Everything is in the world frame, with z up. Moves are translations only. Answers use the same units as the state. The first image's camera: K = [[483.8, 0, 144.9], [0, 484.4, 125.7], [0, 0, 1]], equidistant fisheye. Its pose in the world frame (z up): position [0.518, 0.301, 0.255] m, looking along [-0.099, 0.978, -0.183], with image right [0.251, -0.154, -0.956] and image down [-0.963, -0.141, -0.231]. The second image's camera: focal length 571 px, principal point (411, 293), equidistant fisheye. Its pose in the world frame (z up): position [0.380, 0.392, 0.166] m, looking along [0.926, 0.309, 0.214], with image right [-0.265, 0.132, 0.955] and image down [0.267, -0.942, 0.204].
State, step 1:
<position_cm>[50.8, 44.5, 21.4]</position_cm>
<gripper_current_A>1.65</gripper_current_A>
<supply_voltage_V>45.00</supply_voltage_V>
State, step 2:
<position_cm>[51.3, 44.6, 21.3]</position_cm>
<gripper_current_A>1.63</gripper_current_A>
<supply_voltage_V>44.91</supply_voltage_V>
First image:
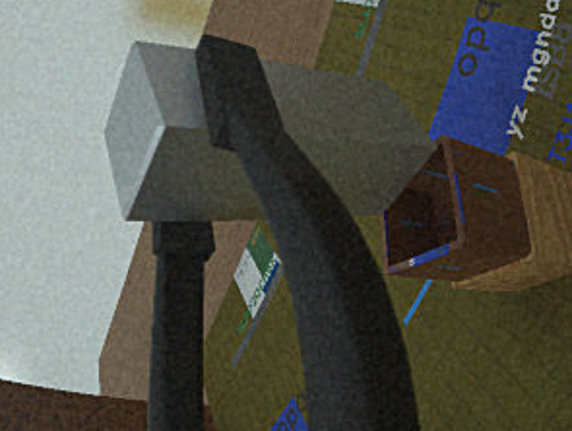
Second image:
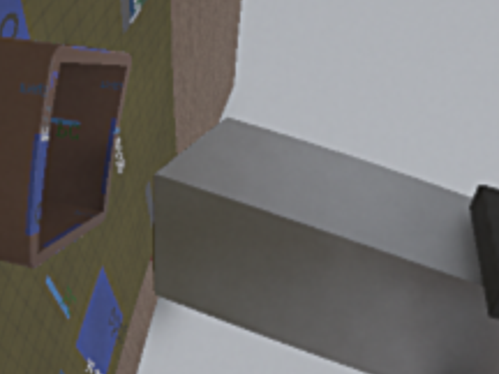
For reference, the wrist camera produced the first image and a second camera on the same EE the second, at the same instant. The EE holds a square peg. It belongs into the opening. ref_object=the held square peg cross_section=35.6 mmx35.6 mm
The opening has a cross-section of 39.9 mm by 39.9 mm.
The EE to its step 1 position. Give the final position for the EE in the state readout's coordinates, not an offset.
[50.8, 44.5, 21.4]
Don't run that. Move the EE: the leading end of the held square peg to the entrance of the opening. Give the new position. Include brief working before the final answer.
Now at [51.3, 44.6, 21.3]
Move by [-2.0, 0.0, -2.4]
x: 51.3 - 2.0 = 49.3
y: 44.6 + 0.0 = 44.6
z: 21.3 - 2.4 = 18.9
=> [49.3, 44.6, 18.9]
